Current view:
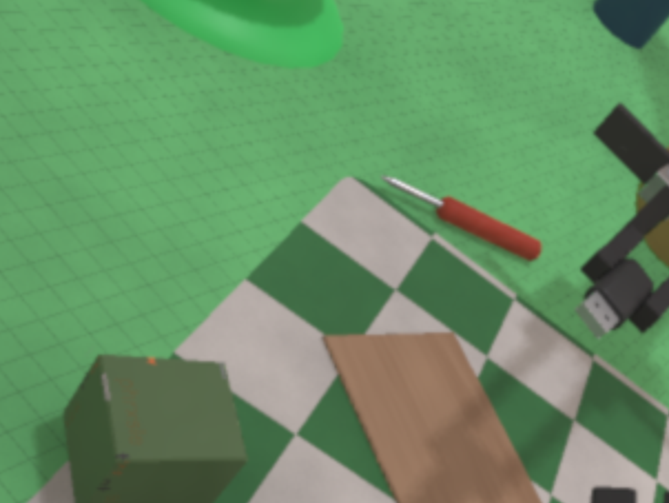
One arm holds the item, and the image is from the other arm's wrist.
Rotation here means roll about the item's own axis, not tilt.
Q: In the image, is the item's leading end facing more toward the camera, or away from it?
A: Toward
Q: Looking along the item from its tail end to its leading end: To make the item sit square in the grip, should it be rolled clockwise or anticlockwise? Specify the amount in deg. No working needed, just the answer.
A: Clockwise, 8°
